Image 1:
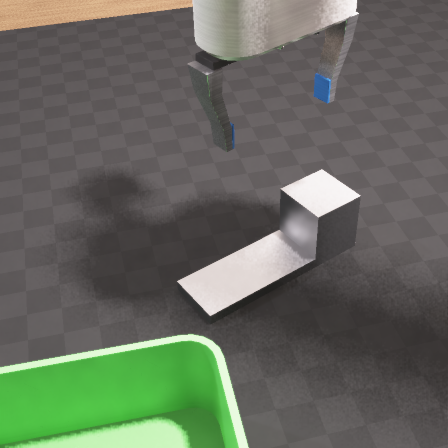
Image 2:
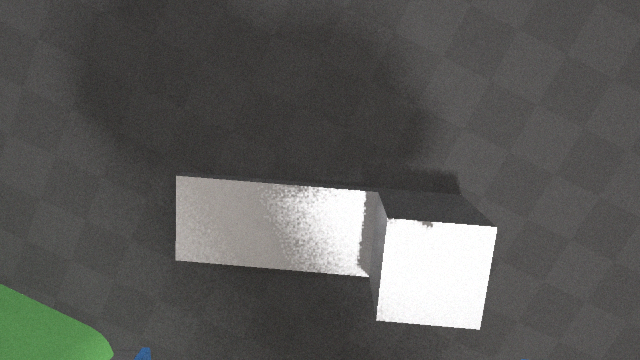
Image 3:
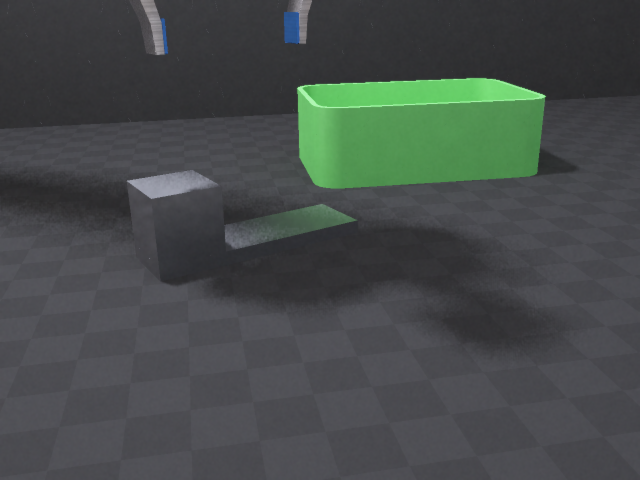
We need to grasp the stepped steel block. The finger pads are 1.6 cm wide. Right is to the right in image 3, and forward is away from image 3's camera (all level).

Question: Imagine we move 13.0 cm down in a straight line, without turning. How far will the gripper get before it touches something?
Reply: About 8.6 cm
